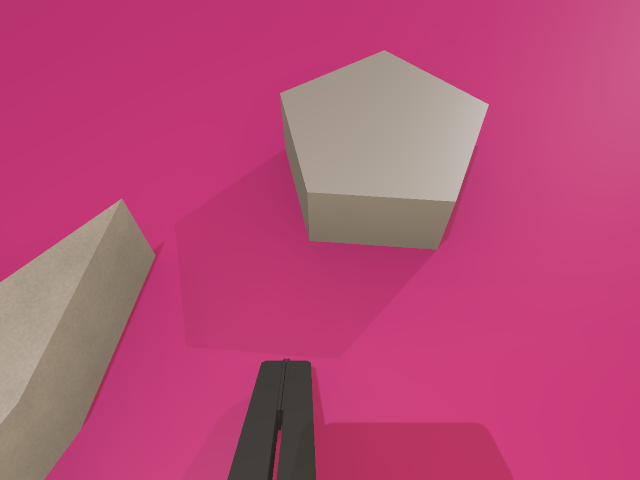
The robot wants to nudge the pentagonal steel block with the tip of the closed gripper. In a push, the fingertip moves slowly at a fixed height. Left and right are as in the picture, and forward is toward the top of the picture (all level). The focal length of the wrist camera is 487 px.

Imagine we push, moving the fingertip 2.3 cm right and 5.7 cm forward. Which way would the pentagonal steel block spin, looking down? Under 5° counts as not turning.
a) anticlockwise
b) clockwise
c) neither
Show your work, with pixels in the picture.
The push goes from (287, 368) to (362, 196).
In the picture, it goes mostly up.
The center of mass is at (378, 151). Projected to the push's height, it's at (376, 167).
The push's line passes through the center of mass.
Pushing up, through the center of mass, slides it with almost no turn.
Answer: c

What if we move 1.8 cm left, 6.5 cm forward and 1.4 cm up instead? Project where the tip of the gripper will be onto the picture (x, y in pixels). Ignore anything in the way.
(234, 152)

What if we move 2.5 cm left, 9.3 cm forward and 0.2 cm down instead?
(228, 123)

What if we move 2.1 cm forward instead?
(289, 298)

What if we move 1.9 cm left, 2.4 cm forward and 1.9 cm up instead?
(213, 256)

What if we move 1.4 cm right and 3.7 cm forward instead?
(336, 249)

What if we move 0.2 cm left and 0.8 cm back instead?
(277, 399)
